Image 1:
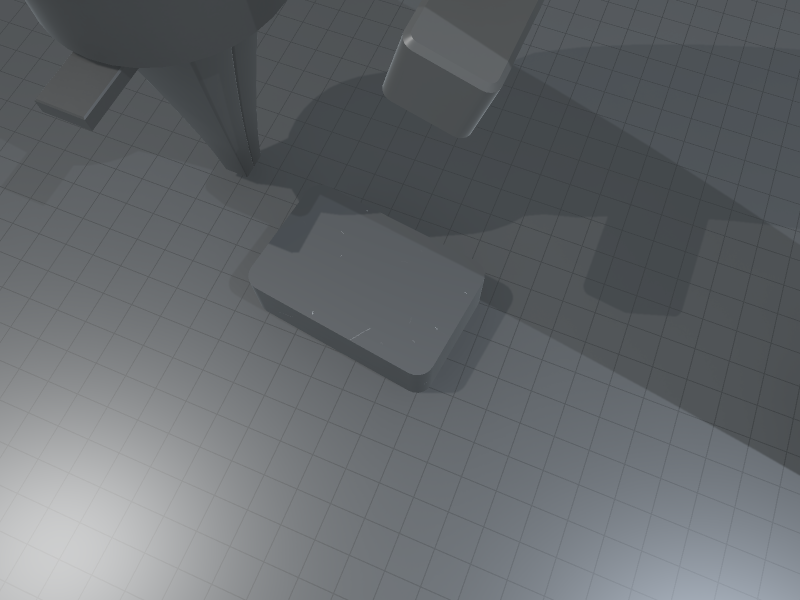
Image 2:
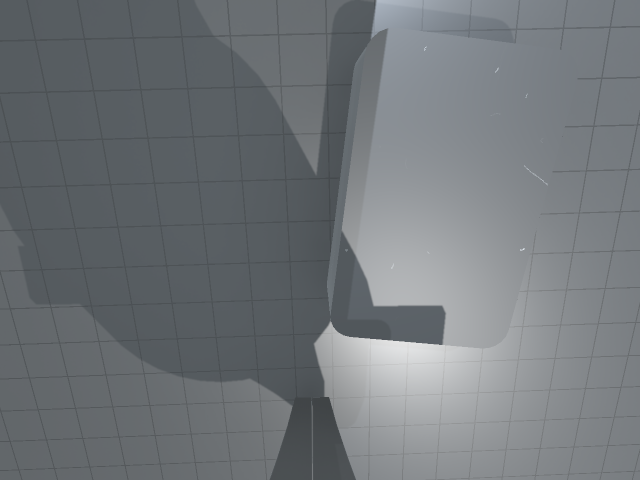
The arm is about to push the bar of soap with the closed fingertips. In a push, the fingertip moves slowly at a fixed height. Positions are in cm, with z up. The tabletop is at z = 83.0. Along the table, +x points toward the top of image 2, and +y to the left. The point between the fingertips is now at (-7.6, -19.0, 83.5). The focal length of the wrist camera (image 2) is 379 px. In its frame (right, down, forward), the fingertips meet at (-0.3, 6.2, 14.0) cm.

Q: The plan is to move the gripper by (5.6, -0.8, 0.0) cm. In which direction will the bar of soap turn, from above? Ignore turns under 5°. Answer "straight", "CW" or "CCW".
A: CW
